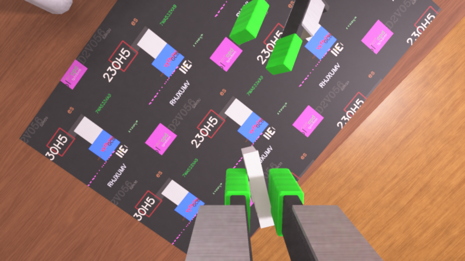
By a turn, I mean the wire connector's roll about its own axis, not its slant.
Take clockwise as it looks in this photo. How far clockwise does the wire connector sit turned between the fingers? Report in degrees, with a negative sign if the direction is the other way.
-13

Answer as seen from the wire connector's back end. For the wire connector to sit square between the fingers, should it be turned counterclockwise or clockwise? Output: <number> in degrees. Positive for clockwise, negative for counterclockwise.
13

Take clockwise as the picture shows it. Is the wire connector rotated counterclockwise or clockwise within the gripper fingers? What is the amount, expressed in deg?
Counterclockwise, 13°
